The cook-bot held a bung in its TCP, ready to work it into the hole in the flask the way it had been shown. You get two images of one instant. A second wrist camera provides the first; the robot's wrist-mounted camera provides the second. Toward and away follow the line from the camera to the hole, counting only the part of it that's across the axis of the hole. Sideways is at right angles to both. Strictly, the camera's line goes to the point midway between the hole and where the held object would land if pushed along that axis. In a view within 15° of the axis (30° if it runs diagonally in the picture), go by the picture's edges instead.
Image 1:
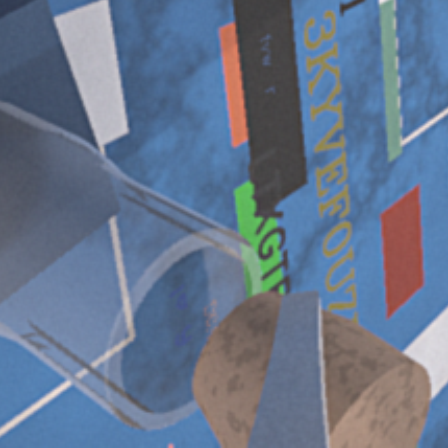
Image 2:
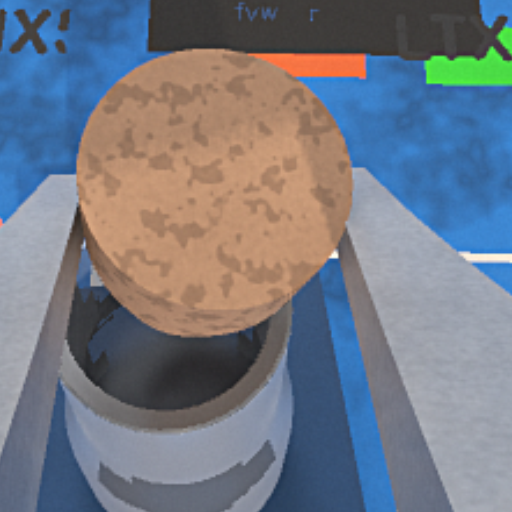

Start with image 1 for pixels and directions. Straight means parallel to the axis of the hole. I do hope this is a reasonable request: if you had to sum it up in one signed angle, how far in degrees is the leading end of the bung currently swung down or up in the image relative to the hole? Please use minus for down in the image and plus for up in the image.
+7°
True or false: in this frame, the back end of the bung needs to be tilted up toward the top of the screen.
True
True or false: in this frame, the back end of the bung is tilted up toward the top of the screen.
False
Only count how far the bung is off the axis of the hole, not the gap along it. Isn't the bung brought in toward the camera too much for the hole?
No
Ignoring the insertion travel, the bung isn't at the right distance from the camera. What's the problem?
It's too far from the camera.
